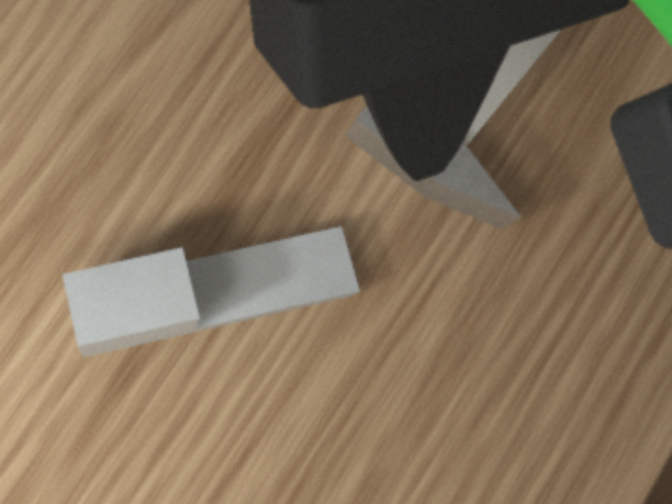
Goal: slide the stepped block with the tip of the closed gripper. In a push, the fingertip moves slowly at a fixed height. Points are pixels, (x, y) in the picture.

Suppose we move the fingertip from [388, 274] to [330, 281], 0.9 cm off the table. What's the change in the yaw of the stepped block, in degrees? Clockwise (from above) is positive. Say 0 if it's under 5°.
0
